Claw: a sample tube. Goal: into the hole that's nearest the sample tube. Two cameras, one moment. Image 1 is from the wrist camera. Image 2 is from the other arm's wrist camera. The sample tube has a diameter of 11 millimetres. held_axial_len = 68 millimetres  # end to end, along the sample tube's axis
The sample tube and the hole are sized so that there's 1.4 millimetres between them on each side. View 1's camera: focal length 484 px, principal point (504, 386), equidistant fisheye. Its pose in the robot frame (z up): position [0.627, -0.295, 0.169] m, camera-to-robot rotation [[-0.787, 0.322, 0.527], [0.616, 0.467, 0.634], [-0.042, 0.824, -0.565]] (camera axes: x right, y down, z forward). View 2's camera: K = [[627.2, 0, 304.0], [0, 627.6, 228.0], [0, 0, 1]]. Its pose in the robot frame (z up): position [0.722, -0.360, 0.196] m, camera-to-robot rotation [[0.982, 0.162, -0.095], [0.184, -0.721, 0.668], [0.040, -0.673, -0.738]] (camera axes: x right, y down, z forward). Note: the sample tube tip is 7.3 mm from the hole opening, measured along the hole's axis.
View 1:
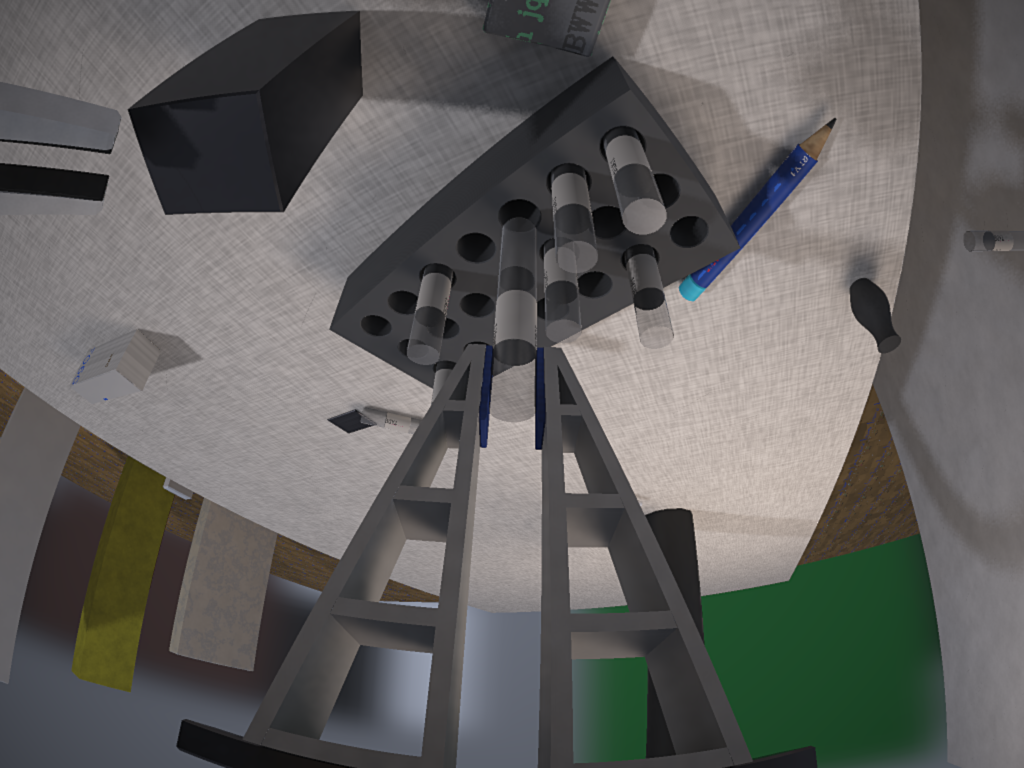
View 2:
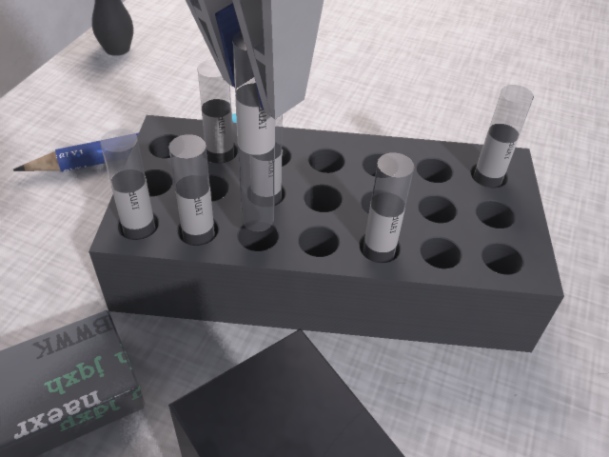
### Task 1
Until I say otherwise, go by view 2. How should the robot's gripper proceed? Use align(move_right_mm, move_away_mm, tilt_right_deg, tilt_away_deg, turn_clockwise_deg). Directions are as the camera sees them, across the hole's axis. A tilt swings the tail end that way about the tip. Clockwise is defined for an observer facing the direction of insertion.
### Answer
align(0.0, 0.0, 0, 0, 0)
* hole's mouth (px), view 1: (519, 216)
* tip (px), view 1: (519, 229)
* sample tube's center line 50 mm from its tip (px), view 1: (514, 349)
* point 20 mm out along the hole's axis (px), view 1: (518, 254)
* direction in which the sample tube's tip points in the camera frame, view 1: [0.04, -0.82, 0.57]
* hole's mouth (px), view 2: (258, 235)
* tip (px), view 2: (257, 220)
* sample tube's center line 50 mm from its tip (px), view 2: (255, 97)
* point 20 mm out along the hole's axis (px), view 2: (257, 193)
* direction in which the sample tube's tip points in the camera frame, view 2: [-0.04, 0.67, 0.74]
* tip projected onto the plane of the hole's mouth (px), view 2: (258, 235)
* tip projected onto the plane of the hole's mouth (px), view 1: (519, 216)
